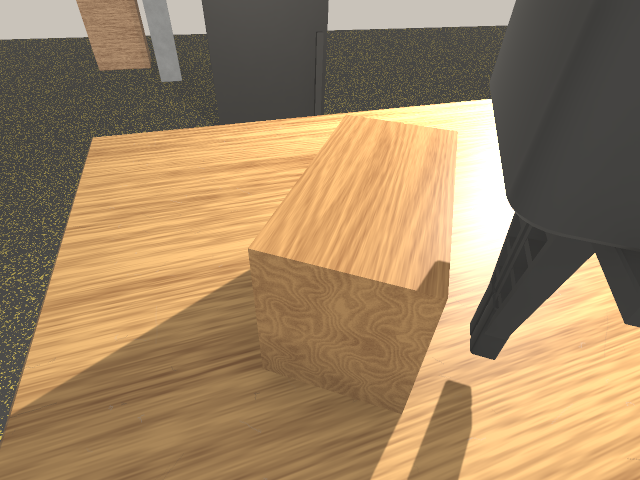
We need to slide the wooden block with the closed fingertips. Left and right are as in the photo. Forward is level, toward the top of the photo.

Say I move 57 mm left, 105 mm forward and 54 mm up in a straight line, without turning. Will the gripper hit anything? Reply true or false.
true
